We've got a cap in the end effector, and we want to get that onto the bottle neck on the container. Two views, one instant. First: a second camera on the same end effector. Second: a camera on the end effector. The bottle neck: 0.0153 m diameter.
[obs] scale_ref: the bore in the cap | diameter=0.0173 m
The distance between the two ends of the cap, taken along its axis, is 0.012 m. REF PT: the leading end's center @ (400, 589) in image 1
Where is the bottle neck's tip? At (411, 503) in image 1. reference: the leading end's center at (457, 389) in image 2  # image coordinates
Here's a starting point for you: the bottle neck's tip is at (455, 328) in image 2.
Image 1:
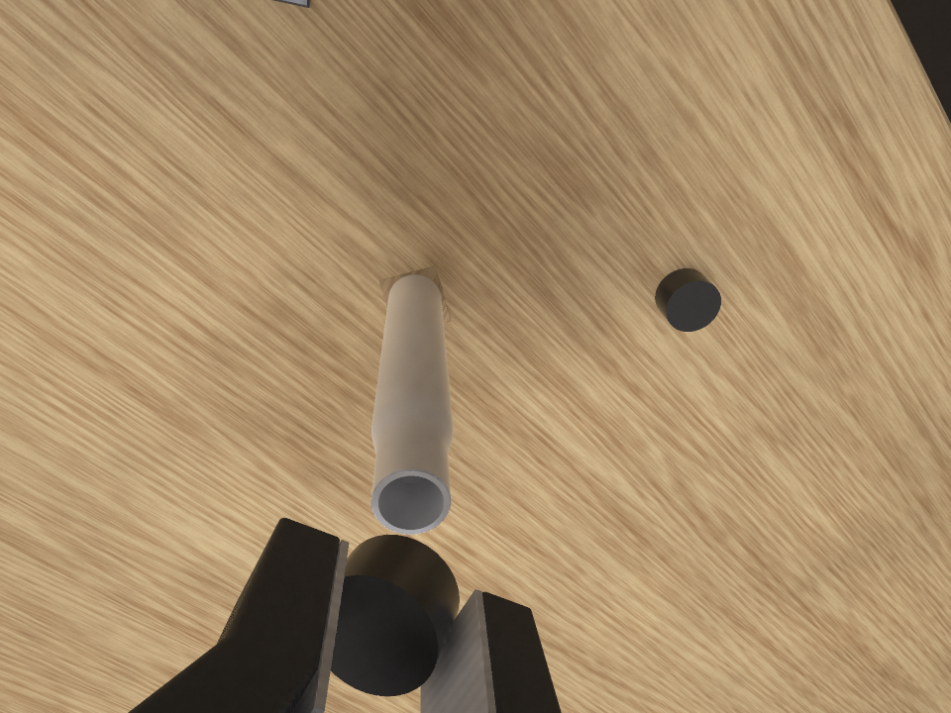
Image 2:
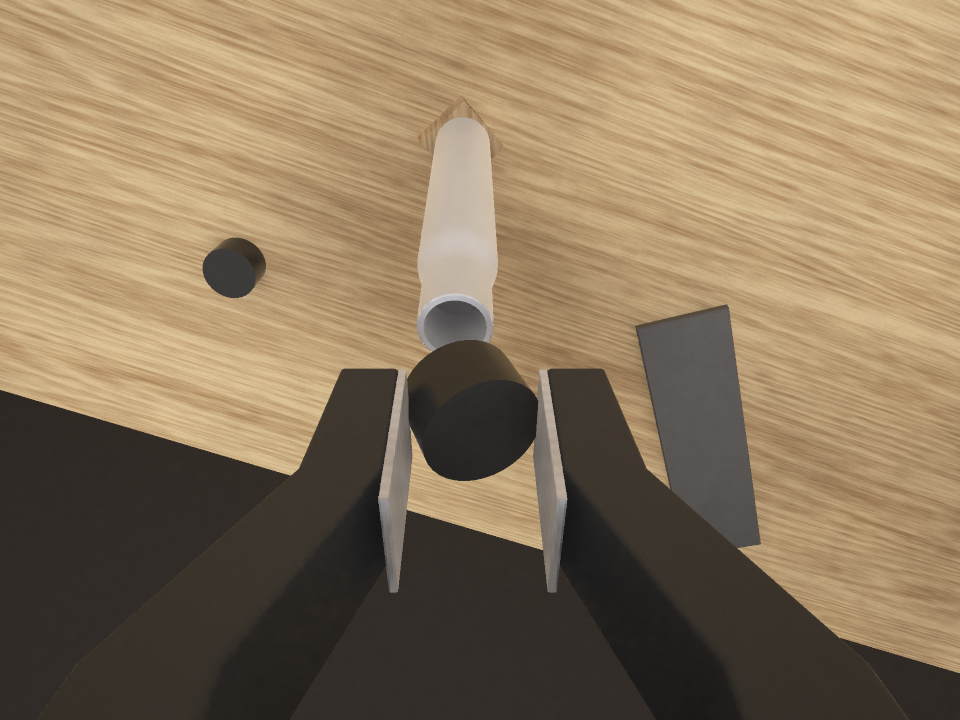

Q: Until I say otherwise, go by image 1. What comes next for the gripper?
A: Swing the cap's rear end 19° right and 9° to the far side, pivoting on its leading end. Shift the cap 1.4 mm right and 0.8 mm to the near side. Then guide it straight on.
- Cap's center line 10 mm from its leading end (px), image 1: (377, 628)
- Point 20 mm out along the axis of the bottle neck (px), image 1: (409, 578)
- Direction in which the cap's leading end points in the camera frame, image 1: [0.25, -0.23, 0.94]
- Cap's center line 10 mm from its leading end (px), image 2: (479, 425)
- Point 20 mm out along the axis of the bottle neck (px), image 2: (452, 389)
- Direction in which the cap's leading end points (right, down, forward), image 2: [-0.35, -0.53, 0.77]
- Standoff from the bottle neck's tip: 21.6 mm
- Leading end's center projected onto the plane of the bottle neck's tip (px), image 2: (459, 322)
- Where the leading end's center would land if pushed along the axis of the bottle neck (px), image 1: (403, 506)
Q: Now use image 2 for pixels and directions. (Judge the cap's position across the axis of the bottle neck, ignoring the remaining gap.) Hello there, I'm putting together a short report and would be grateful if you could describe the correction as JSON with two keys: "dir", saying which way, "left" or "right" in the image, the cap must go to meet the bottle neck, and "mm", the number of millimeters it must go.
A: {"dir": "left", "mm": 0.9}
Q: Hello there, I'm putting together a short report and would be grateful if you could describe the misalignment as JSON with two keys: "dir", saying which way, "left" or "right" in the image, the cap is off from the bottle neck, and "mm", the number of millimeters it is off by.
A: {"dir": "right", "mm": 0.9}
